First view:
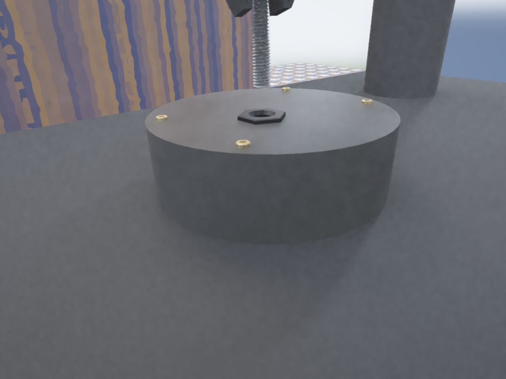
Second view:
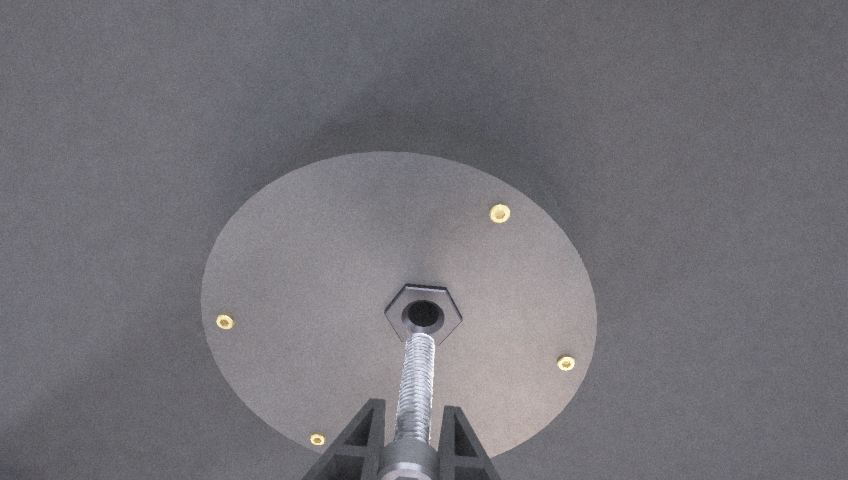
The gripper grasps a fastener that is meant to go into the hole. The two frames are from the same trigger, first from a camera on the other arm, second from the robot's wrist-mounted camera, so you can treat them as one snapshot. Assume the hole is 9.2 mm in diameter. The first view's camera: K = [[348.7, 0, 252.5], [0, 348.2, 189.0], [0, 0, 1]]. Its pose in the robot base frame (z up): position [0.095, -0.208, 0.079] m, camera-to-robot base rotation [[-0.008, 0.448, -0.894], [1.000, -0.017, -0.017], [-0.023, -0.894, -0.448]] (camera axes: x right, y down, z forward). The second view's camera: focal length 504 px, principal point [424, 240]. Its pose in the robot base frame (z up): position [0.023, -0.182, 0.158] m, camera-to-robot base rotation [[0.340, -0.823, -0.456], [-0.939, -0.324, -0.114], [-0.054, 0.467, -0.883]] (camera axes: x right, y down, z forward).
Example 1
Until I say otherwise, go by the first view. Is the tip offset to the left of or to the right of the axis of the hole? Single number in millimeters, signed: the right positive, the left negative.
0
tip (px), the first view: [261, 86]
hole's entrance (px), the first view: [261, 113]
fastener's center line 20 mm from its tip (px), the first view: [261, 37]
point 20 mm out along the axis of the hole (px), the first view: [261, 67]
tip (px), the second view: [420, 343]
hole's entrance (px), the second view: [423, 317]
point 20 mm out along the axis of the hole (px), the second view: [418, 364]
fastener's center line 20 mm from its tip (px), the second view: [415, 398]
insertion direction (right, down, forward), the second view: [0.05, -0.47, 0.88]
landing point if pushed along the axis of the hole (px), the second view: [423, 316]
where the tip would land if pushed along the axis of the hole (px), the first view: [262, 113]
